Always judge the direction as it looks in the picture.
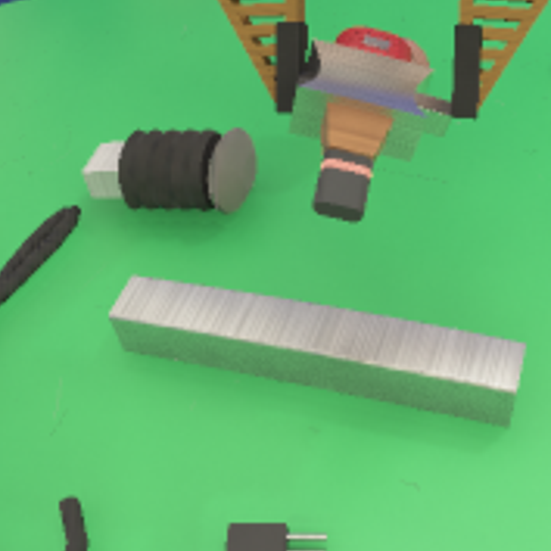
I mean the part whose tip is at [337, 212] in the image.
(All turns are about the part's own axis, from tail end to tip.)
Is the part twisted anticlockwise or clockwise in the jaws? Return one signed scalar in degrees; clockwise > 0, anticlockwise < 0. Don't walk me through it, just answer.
+17

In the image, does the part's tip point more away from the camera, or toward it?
toward

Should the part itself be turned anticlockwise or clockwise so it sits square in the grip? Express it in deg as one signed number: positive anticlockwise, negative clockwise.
+17
